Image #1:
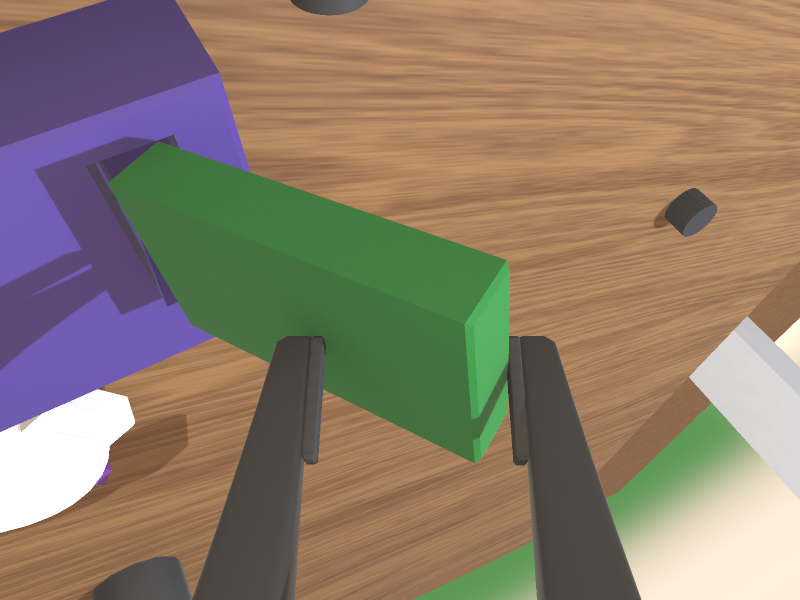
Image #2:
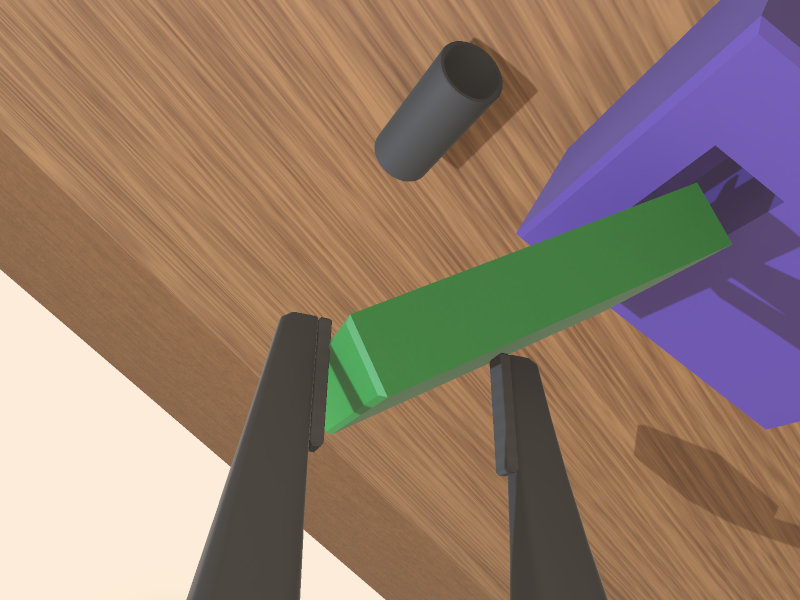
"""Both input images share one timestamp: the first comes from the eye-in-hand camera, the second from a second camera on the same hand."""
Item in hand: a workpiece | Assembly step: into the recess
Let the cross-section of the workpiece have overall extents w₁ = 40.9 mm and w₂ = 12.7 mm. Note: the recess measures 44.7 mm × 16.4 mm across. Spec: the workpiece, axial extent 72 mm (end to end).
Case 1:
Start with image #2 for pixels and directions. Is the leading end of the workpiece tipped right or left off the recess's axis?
Right
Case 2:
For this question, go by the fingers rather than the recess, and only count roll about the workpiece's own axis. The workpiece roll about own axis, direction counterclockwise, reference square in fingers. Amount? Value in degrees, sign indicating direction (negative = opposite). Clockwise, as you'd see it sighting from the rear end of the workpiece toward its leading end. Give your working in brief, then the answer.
Across its leading end, its midline runs from [634, 231] to [659, 277]
Square in the fingers, that would run from [637, 229] to [656, 278]
So it's rolled about 11° counterclockwise
So: 11
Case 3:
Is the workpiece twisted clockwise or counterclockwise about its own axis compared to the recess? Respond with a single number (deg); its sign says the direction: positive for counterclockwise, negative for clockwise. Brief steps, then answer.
Across its leading end, its midline runs from [634, 231] to [659, 277]
Matched to the recess, that would run from [634, 231] to [659, 277]
So it's rolled about 0°
So: 0
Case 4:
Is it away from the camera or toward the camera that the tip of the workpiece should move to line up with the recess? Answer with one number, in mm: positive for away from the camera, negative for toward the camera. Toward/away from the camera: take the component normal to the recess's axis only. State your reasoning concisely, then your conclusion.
Image #2: leading end at [647, 254], recess at [662, 230]
Image #1: leading end at [173, 240], recess at [170, 230]
Let g be the gap along the axis, d the offset away from image #2's camera, and s the offset to the right in image #2
s ≈ -1.0 mm
In image #2 it looks 5.5 mm out along the axis: 0.7 g + 0.72 d = 5.5
In image #1 it looks 2.0 mm out along the axis: 0.7 g - 0.64 d + 0.33 s = 2.0
Solving: g = 5.5 mm, d = 2.3 mm
So: -2.3
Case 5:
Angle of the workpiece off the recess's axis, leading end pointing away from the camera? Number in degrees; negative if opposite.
8
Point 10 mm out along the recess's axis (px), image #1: [184, 262]
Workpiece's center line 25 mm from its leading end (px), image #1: [267, 280]
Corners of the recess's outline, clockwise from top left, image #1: [85, 166], [173, 134], [233, 278], [167, 306]
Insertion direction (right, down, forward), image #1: [-0.47, -0.71, 0.52]
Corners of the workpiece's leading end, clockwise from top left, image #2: [584, 264], [699, 187], [729, 240], [606, 306]
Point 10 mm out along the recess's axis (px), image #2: [648, 263]
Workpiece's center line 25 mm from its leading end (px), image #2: [553, 293]
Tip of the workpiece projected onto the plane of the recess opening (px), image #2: [654, 236]
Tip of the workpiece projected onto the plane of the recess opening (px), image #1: [165, 222]
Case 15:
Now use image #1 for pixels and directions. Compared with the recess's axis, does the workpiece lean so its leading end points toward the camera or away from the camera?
Away
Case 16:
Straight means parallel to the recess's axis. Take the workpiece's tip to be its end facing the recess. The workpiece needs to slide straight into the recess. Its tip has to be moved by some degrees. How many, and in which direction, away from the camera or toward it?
8 degrees, toward the camera.
